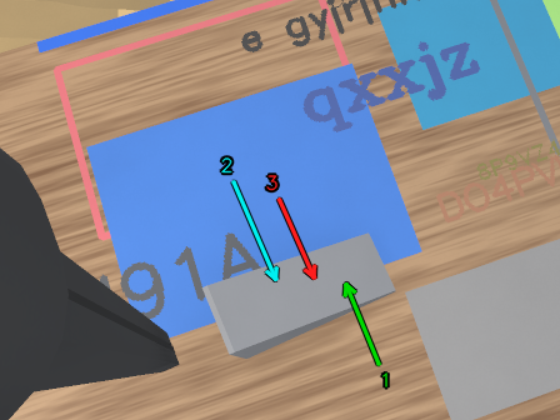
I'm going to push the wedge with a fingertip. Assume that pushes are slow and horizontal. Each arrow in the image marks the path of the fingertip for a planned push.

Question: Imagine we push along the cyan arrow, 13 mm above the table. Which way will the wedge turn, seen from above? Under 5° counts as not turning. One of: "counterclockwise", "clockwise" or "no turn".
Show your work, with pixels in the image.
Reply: The push goes from [233, 182] to [275, 279].
In the image, it goes mostly down.
The center of mass is at [285, 300].
The push's line passes through the center of mass.
Pushing down, through the center of mass, slides it with almost no turn.
Answer: no turn
